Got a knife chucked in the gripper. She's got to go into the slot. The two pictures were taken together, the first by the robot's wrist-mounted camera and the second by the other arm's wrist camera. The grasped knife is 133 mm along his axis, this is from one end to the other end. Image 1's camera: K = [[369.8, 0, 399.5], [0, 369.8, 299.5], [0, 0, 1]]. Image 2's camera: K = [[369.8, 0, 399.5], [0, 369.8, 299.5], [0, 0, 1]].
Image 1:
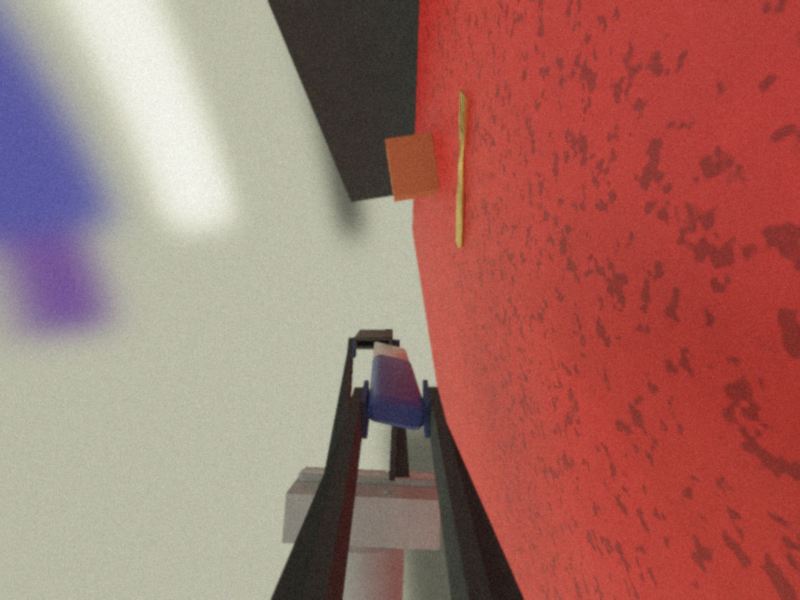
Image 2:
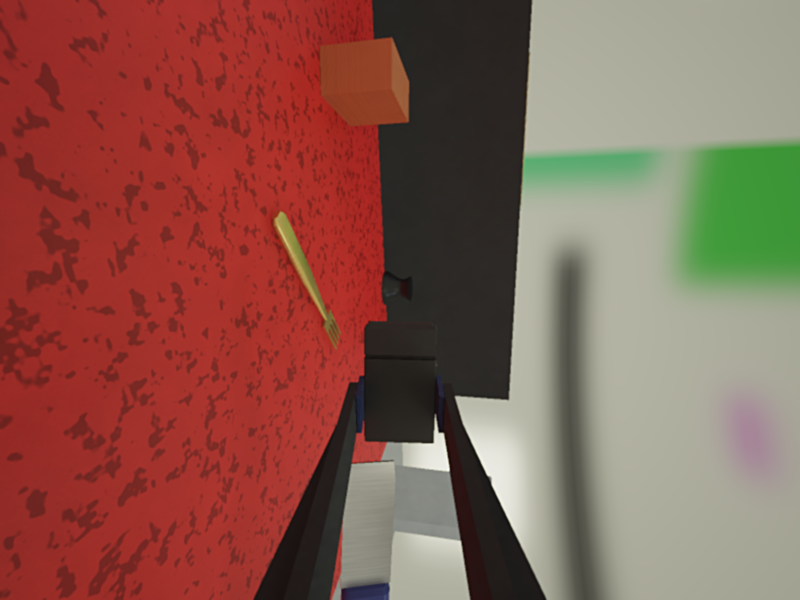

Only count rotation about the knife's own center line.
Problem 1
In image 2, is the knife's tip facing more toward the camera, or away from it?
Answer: toward
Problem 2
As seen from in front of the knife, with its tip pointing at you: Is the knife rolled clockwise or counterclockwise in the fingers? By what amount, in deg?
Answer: 14 degrees counterclockwise
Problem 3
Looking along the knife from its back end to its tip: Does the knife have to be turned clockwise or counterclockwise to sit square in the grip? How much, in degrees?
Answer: 14 degrees counterclockwise
